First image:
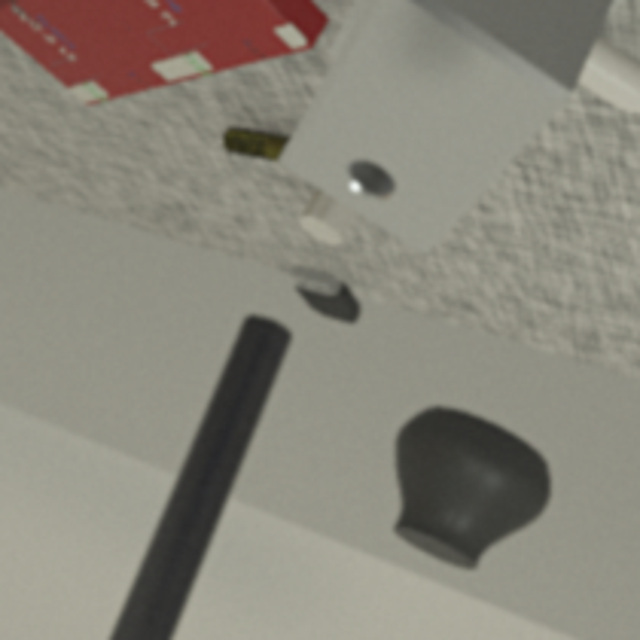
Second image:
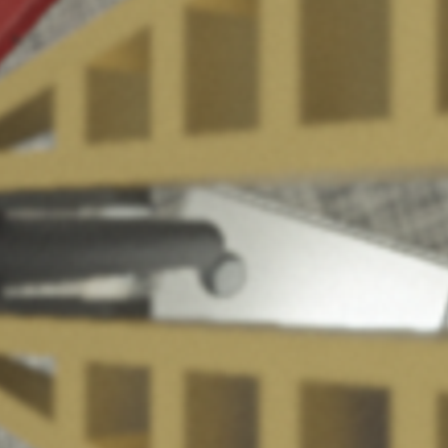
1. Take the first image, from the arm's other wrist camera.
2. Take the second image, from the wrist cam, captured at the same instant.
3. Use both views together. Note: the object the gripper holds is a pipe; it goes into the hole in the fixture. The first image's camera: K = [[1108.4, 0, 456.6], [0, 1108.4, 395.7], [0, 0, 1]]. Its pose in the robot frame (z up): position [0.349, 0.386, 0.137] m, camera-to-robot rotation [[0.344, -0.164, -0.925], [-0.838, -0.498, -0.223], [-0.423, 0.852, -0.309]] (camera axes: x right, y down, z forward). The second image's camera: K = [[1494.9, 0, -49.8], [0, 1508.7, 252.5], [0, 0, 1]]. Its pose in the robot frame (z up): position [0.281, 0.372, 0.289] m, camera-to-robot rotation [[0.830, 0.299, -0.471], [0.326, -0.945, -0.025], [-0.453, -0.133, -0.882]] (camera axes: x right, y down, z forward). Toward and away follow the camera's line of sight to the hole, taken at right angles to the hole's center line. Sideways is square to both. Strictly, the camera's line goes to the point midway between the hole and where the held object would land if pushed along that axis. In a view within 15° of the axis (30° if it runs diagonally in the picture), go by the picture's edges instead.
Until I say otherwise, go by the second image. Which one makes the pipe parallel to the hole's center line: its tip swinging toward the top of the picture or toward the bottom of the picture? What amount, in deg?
5 degrees down
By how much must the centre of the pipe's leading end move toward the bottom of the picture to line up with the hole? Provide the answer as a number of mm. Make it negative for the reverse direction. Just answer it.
2.4
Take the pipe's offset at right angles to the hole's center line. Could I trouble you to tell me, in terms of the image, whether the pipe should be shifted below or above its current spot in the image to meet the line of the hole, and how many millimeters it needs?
Below, 2.4 mm
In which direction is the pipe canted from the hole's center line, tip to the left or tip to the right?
Right
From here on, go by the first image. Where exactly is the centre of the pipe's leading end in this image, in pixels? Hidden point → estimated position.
[268, 328]
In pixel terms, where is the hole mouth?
[370, 180]
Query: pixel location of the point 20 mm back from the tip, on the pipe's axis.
[209, 472]
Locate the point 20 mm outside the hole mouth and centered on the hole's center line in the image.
[311, 290]
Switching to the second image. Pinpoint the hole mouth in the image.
[221, 273]
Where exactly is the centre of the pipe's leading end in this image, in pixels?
[201, 243]
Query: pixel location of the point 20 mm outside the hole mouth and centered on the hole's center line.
[206, 264]
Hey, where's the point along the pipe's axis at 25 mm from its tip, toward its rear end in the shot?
[157, 245]
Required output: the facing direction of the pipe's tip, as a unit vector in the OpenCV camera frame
[0.36, -0.02, 0.93]
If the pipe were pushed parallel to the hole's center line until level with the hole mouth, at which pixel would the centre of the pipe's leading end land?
[222, 257]
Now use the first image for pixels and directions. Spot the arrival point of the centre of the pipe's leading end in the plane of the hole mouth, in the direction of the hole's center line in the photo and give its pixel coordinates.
[354, 173]
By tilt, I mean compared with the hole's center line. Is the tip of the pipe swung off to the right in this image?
No.
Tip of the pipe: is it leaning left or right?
Left.
